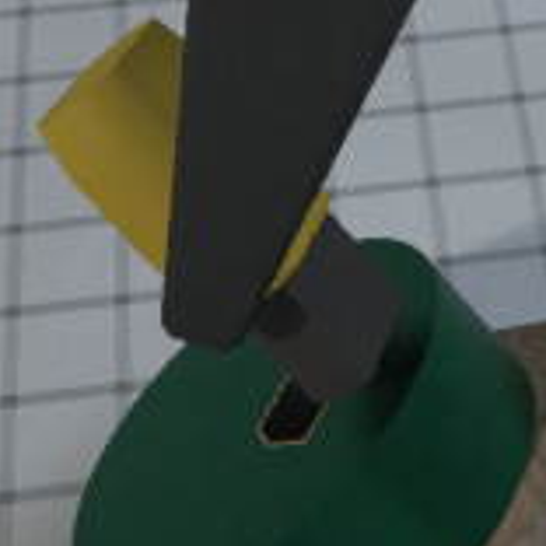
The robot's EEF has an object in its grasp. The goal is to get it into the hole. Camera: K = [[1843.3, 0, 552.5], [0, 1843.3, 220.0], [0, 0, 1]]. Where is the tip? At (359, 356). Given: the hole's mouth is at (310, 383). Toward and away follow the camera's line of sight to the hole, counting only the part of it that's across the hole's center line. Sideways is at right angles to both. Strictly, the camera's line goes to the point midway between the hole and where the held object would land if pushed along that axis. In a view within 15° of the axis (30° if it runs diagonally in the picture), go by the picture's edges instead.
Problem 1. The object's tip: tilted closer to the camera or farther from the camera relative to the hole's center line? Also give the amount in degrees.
10° closer
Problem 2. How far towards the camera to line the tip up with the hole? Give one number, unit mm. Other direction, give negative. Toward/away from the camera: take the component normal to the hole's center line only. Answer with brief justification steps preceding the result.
Tip at (359, 356), hole at (310, 383)
Gap along the axis ≈ 2.7 mm
Pushed straight in, it lands at (375, 372)
Its miss has a component of 37.2 px closer to the camera
Scale that way ≈ 4.24 px/mm
Offset = 37.2 / 4.24 = 8.8 mm
Answer: -8.8
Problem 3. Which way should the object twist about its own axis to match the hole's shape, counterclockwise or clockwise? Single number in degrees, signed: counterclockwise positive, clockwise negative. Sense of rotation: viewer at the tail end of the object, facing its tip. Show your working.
Across its tip, its midline runs from (330, 374) to (389, 337)
Matched to the hole, that would run from (335, 364) to (384, 347)
So it's rolled about 21° counterclockwise
Answer: -21
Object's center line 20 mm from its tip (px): (234, 220)
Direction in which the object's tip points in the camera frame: [0.61, 0.73, 0.31]
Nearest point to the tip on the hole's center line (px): (294, 367)
